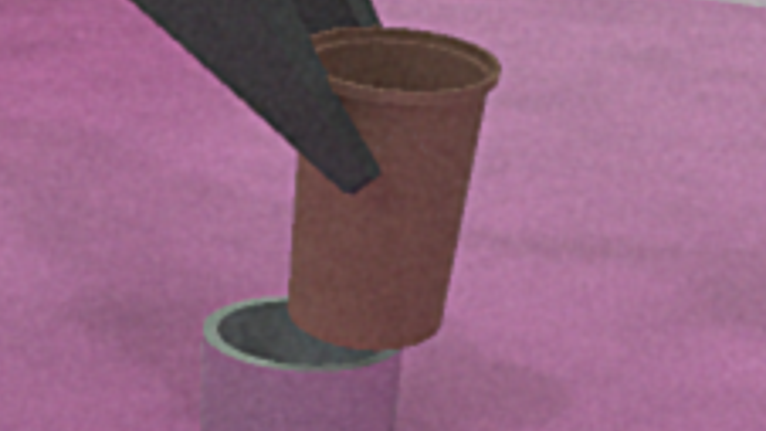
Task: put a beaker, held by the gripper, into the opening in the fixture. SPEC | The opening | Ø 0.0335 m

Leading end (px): (364, 311)
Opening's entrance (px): (302, 331)
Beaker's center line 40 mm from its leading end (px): (390, 111)
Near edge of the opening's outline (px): (298, 365)
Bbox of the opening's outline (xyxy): [217, 300, 389, 365]
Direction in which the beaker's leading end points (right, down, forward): [-0.02, 0.84, 0.54]
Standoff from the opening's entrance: 5.6 mm
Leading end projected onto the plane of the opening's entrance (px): (361, 338)
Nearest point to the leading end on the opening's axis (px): (304, 304)
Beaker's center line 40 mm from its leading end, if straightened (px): (382, 102)

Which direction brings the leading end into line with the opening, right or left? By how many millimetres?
Left, 11.4 mm

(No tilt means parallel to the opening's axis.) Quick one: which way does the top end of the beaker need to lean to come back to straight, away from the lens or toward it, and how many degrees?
Away from the lens, 7°

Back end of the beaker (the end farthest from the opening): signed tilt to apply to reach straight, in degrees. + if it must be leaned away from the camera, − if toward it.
7°

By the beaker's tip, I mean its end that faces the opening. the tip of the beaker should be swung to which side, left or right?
right

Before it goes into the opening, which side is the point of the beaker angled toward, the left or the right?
It's angled toward the left.
